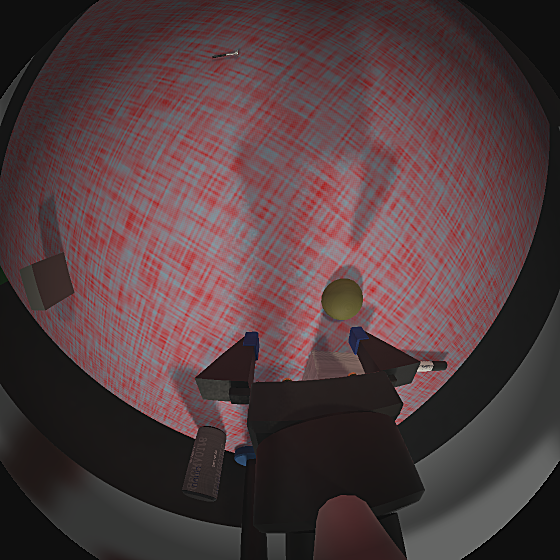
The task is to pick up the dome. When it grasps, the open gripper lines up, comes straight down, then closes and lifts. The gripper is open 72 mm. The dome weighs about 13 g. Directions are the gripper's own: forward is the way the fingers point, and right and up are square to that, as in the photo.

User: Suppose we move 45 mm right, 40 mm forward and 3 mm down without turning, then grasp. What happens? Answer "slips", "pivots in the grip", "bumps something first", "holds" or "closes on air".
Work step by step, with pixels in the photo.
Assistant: Open fingertips: [309, 316] and [377, 312]
Their height above the table: 14 mm
Way in: clear.
The fingers overlap it by 8 mm from their tips.
They meet a corner or a slope.
That's too steep for friction to hold.
Answer: slips

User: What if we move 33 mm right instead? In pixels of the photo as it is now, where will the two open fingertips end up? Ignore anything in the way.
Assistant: [300, 338] and [384, 331]

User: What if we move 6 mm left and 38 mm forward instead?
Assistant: [255, 316] and [331, 313]

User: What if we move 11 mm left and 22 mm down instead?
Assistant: [247, 360] and [333, 357]

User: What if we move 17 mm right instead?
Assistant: [280, 338] and [368, 332]

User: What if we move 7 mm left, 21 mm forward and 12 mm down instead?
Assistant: [253, 336] and [333, 333]

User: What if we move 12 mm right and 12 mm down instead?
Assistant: [275, 350] and [360, 345]
